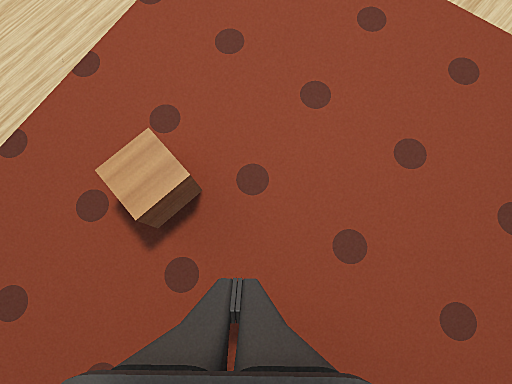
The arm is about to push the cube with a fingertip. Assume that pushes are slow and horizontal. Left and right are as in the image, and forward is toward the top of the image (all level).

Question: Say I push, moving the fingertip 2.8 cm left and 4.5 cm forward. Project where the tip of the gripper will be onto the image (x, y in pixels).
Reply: (177, 178)

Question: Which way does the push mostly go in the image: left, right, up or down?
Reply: up

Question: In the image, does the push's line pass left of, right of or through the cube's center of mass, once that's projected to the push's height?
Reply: Right of it

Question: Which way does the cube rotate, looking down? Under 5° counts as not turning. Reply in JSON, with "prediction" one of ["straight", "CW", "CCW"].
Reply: {"prediction": "CCW"}

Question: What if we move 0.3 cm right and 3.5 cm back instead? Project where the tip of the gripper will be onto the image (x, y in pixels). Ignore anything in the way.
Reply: (244, 377)

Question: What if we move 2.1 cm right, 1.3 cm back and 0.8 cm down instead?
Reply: (287, 314)

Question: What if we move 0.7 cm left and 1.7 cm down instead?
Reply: (224, 281)
